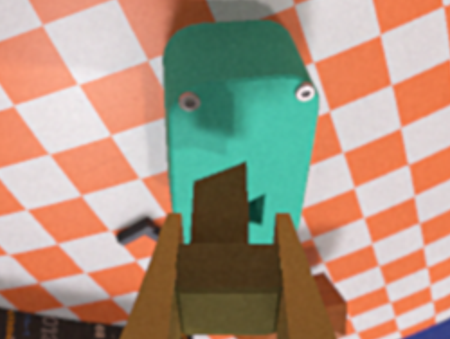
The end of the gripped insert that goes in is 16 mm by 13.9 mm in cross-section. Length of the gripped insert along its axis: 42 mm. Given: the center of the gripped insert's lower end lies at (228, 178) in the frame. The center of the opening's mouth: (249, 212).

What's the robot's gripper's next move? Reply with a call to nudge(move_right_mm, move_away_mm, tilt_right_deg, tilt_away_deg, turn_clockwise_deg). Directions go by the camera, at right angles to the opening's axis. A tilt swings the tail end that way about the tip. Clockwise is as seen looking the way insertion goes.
nudge(3.5, 32.9, 9, 2, 2)
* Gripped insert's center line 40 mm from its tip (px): (228, 308)
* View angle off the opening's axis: 52°
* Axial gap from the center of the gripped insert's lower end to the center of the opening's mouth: 12.9 mm
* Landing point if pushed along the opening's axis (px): (221, 146)
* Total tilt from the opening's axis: 9°
